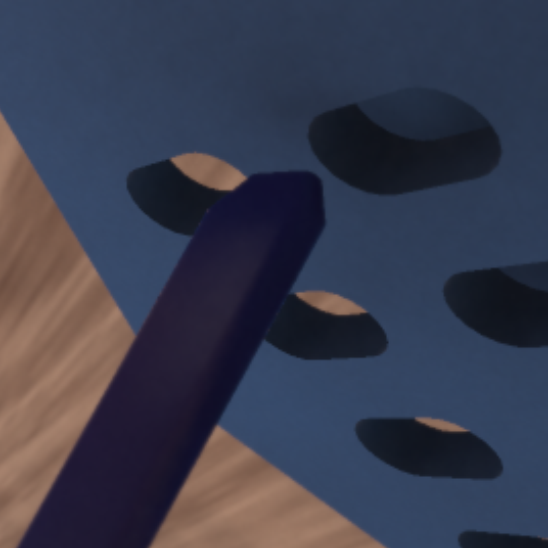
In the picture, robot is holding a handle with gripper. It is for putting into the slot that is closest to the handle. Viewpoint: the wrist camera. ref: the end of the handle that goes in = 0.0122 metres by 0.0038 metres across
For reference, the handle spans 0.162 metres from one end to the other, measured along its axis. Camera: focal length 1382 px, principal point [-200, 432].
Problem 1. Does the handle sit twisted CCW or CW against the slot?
It sits twisted 11° CW.

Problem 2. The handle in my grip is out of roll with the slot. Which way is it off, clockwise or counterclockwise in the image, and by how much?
Clockwise, by 11°.

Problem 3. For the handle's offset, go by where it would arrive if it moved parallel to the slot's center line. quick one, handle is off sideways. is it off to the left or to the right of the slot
to the left

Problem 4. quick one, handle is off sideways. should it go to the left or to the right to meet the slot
to the right

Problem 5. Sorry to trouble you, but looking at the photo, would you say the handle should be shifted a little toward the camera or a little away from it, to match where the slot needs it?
toward

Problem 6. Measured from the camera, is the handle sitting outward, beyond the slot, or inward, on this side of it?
Outward

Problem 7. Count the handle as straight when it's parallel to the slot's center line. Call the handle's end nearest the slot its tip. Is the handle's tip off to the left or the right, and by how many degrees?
The left, 7°

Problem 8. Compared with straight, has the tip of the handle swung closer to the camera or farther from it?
closer

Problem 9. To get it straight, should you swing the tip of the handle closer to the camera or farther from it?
farther

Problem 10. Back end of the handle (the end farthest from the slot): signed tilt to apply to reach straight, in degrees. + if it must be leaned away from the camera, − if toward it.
-4°
